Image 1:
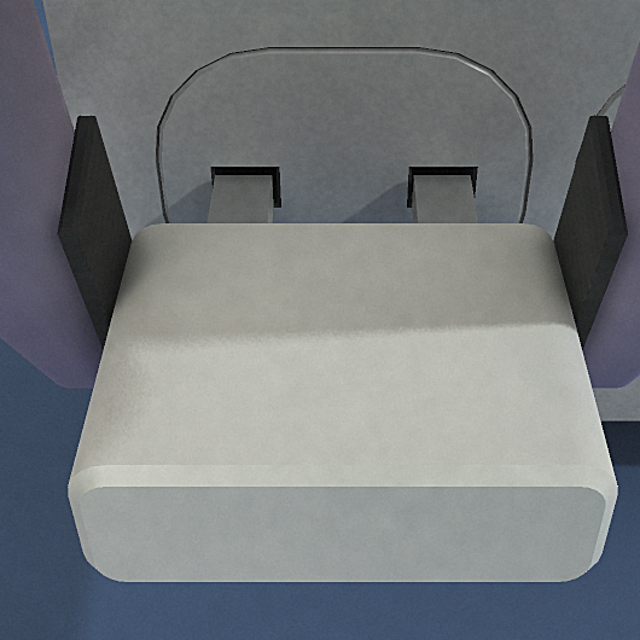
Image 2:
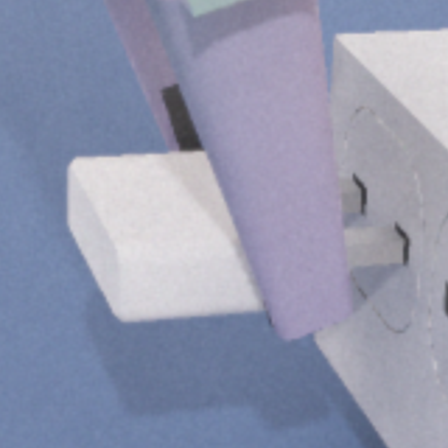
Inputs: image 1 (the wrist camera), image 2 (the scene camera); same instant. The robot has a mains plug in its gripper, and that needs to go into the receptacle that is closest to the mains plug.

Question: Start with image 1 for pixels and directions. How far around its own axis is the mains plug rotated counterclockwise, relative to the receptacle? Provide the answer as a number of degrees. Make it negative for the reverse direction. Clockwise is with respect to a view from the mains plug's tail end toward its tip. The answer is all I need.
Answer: 0
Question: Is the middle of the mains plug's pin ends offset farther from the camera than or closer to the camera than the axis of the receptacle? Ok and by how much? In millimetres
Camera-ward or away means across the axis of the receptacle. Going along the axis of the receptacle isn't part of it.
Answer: 0.0 mm
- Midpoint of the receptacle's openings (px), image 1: [344, 187]
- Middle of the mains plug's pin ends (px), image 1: [342, 188]
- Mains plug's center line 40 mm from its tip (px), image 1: [342, 447]
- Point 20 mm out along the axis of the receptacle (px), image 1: [344, 297]
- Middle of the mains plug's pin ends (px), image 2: [378, 218]
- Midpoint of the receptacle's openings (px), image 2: [379, 218]
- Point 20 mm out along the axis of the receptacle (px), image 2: [266, 226]
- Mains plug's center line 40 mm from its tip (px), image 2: [148, 234]
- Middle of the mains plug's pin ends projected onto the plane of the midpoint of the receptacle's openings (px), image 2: [379, 218]
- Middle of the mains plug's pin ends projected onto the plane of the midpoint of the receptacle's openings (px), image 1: [342, 187]
